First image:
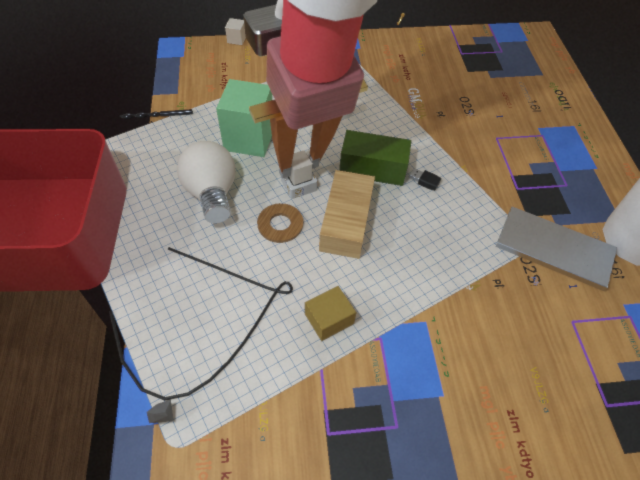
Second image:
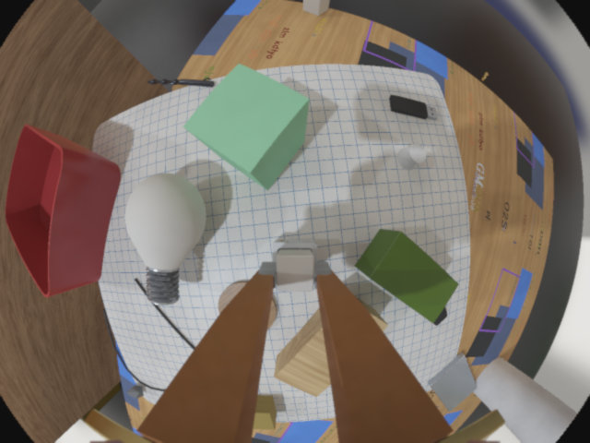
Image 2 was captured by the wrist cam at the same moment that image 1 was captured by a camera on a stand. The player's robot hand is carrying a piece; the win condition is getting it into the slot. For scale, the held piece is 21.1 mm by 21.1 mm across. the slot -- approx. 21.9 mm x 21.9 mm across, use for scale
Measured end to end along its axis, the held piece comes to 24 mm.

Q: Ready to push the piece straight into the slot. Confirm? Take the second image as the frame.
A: Yes. It's lined up and straight, so guide it straight in.

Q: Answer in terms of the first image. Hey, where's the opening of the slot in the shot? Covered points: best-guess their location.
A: [298, 175]

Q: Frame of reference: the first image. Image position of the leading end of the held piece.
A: [299, 175]

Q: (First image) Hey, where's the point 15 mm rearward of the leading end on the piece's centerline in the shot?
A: [298, 165]

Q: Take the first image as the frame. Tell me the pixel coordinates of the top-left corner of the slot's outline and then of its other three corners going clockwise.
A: [285, 171], [304, 165], [312, 179], [293, 185]

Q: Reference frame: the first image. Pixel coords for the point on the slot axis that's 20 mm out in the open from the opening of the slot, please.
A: [298, 162]

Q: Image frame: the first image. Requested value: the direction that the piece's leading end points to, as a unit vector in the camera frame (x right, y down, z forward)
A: [-0.02, 0.56, 0.83]

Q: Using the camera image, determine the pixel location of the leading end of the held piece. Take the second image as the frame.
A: [295, 265]

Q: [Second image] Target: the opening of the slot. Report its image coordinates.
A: [294, 264]

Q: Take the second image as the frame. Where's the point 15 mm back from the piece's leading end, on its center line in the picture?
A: [295, 270]

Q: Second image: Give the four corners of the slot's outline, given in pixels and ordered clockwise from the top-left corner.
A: [278, 248], [311, 248], [310, 280], [278, 280]

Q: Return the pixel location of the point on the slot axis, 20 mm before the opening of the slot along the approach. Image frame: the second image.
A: [294, 272]

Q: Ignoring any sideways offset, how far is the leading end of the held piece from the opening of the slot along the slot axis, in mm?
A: 0 mm

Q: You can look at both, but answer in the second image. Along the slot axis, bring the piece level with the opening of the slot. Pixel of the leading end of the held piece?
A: [295, 265]

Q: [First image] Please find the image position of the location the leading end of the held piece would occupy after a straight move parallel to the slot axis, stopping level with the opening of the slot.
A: [299, 175]
